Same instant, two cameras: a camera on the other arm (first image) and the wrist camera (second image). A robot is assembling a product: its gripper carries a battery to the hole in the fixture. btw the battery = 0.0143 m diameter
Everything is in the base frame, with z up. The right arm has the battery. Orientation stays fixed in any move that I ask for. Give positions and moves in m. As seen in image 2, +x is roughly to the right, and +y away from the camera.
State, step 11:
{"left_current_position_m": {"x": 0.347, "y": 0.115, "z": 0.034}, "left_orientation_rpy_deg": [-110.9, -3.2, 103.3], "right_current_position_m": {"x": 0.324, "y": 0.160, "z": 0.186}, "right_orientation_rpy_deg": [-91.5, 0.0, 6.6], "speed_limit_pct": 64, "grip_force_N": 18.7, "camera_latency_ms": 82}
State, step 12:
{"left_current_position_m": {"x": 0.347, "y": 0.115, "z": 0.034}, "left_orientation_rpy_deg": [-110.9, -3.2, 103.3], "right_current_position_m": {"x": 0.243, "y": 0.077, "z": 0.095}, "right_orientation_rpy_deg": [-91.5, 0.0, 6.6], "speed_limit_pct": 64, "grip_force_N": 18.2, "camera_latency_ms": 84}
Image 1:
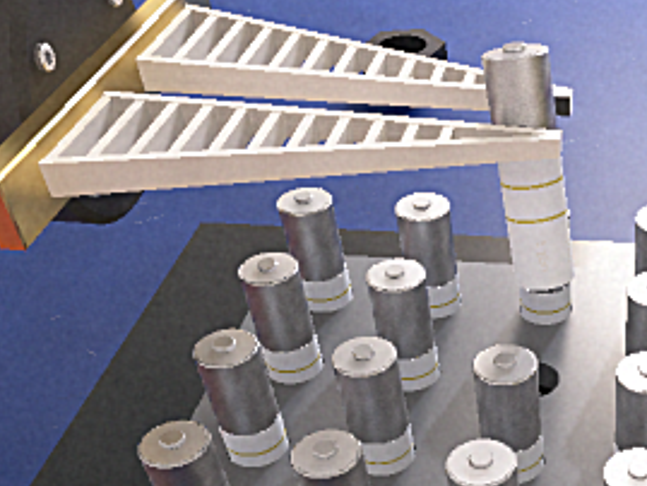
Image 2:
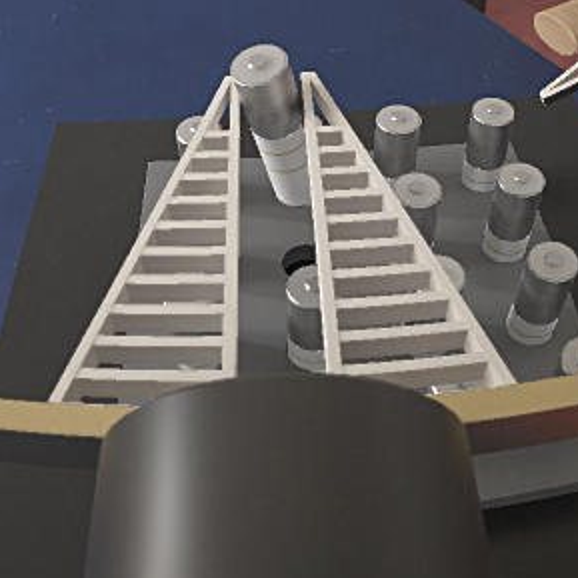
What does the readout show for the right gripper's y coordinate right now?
0.077

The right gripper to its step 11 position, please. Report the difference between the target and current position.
{"x": 0.081, "y": 0.083, "z": 0.091}

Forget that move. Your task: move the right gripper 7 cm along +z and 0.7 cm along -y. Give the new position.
{"x": 0.243, "y": 0.070, "z": 0.165}

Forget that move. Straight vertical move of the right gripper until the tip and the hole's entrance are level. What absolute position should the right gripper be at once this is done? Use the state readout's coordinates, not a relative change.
{"x": 0.243, "y": 0.077, "z": 0.066}

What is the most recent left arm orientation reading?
[-110.9, -3.2, 103.3]
